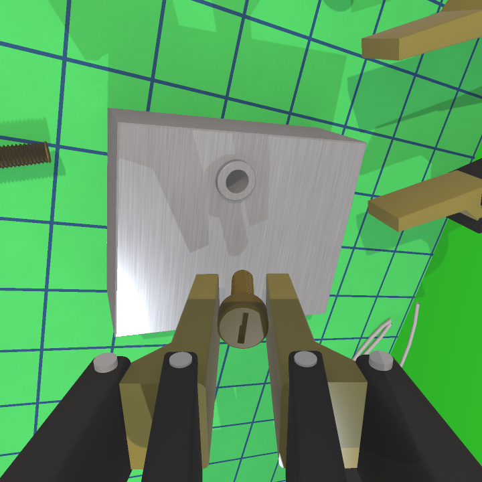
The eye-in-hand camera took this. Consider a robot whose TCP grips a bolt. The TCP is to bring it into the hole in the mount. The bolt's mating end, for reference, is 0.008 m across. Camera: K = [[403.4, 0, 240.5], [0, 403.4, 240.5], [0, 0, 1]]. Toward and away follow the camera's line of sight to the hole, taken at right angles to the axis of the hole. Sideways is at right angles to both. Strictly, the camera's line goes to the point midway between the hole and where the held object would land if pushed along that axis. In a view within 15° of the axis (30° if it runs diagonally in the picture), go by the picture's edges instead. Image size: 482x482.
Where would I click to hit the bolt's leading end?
(242, 279)
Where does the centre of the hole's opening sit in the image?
(237, 181)
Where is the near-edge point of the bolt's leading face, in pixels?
(236, 271)
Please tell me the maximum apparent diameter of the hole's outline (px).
24
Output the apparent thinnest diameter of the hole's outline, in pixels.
22
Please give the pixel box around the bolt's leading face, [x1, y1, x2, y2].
[232, 269, 252, 288]
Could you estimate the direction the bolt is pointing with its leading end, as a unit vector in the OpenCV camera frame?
[0.00, -0.35, 0.94]
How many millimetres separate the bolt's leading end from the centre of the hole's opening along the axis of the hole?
8 mm
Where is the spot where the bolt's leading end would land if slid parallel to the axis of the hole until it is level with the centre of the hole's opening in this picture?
(235, 269)
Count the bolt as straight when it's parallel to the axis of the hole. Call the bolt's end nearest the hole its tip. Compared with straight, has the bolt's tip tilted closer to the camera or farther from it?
Farther from the camera.
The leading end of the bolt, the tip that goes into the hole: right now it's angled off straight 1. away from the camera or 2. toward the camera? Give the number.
1
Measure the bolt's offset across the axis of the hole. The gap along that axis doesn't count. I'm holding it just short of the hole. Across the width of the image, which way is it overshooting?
To the left.
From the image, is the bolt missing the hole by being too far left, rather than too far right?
Yes
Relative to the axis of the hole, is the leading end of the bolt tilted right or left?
Right
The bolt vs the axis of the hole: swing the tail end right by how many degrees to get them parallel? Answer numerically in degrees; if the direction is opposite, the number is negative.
13
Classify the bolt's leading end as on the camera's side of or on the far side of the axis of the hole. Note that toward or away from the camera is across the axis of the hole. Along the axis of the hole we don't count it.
Far side
